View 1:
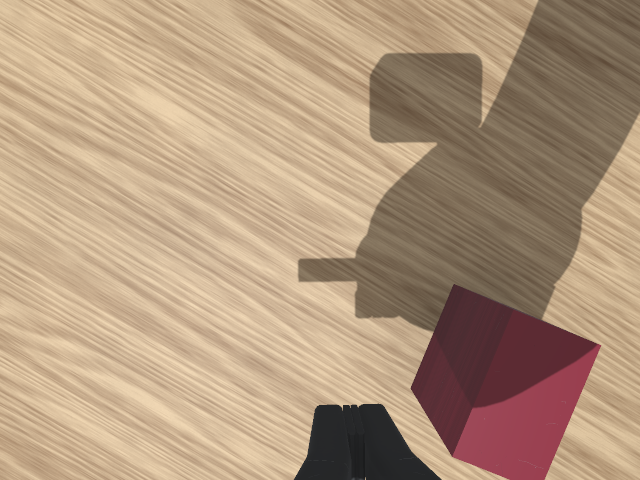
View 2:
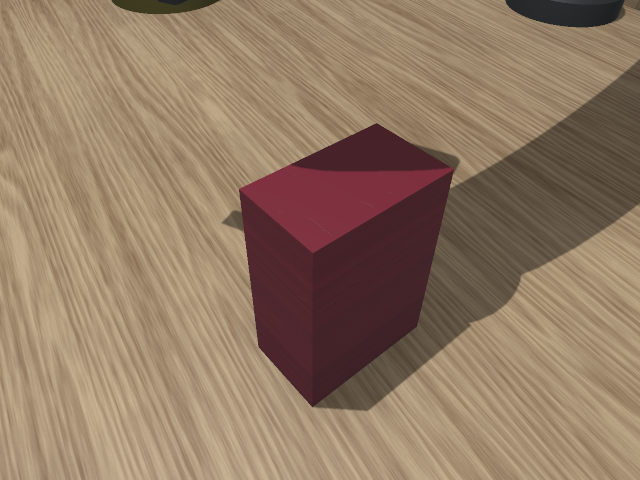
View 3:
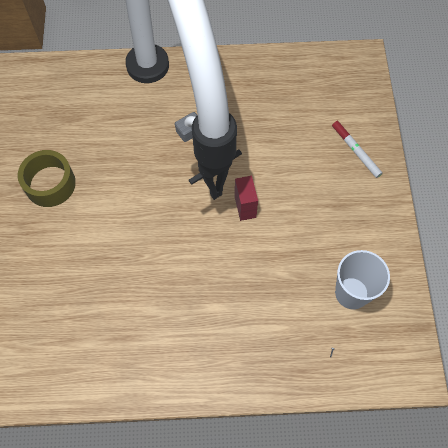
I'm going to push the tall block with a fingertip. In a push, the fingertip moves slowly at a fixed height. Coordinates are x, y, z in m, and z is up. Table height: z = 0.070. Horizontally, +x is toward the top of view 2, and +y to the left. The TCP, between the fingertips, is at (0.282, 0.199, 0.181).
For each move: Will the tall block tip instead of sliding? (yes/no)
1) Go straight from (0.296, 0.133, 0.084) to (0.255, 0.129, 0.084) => no
